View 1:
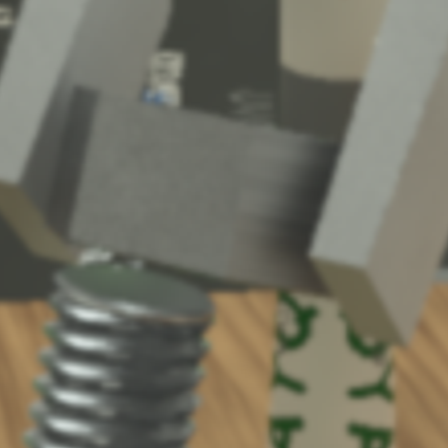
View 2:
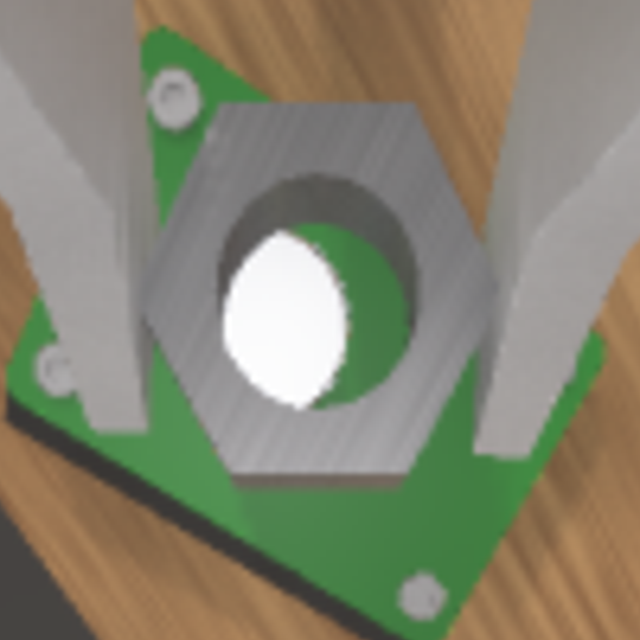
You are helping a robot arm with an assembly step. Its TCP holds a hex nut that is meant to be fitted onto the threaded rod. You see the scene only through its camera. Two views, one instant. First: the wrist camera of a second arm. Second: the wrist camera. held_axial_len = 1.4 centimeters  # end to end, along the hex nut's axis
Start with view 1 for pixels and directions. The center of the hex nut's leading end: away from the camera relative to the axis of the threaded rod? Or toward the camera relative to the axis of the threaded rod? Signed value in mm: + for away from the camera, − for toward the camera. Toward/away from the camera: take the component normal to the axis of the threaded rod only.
-2
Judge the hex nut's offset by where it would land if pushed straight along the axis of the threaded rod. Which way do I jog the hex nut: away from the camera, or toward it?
away
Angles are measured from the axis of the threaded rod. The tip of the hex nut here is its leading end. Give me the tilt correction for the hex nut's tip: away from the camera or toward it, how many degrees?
Away from the camera, 9°
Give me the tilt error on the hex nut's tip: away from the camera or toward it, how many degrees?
Toward the camera, 9°
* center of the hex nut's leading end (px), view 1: [188, 263]
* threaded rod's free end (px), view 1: [136, 287]
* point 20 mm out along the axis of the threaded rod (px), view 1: [175, 75]
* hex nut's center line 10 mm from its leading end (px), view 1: [209, 155]
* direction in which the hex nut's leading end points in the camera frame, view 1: [-0.21, 0.96, -0.19]
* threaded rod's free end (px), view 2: [263, 326]
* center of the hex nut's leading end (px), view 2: [316, 331]
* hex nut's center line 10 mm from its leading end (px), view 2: [317, 304]
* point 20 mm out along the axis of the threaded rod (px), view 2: [265, 316]
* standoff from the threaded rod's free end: 4 mm
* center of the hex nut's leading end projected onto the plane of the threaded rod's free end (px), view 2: [314, 332]
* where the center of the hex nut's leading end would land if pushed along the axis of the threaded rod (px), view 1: [181, 301]
